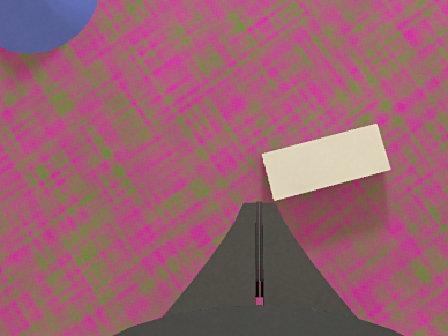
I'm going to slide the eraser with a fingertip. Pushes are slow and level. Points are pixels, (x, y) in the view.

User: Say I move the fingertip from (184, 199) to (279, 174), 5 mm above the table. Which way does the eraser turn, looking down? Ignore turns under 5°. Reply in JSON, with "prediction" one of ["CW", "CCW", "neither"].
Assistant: {"prediction": "neither"}
